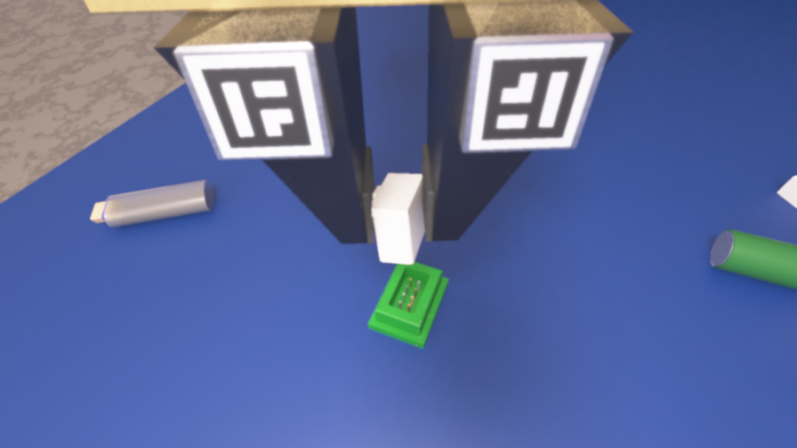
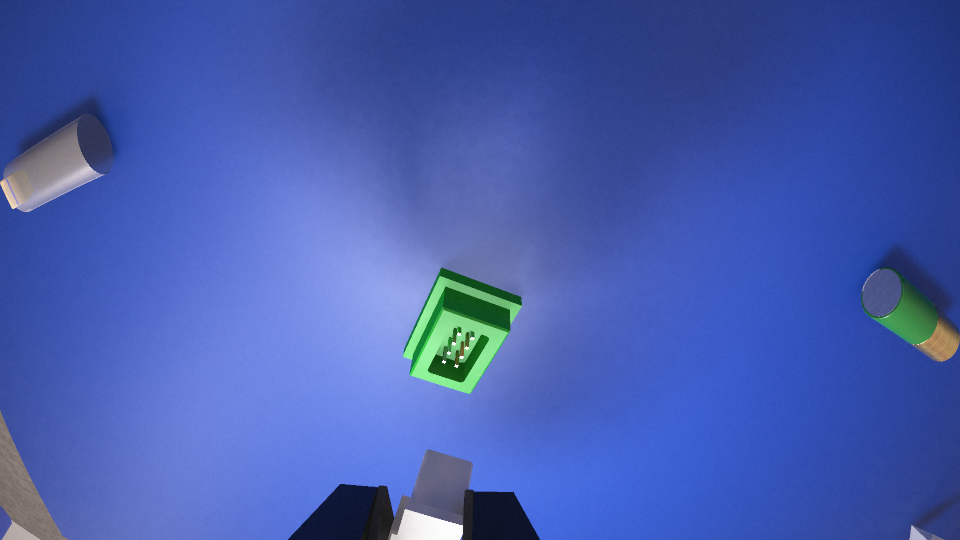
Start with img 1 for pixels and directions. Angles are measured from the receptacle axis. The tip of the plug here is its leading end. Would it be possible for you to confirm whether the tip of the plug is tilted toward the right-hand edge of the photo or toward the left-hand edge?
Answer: It is tilted toward the right-hand edge.

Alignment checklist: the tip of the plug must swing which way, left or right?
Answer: left

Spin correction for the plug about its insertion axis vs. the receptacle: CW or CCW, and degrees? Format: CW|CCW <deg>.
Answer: CW 8

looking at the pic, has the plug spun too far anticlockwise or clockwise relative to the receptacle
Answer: anticlockwise

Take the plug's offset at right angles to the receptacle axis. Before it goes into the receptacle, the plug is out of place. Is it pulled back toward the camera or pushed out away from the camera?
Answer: Pulled back

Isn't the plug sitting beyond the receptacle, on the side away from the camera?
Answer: No

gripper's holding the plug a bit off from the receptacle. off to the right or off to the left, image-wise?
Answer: to the left

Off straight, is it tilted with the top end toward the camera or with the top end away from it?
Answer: Top away

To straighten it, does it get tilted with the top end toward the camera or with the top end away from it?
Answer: Top toward

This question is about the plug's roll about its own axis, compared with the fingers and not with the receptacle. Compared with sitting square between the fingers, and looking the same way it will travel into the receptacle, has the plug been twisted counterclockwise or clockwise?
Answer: clockwise

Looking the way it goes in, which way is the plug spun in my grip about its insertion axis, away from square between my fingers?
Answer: Clockwise

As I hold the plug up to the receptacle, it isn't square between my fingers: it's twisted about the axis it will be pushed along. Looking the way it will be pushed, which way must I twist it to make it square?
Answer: Counterclockwise
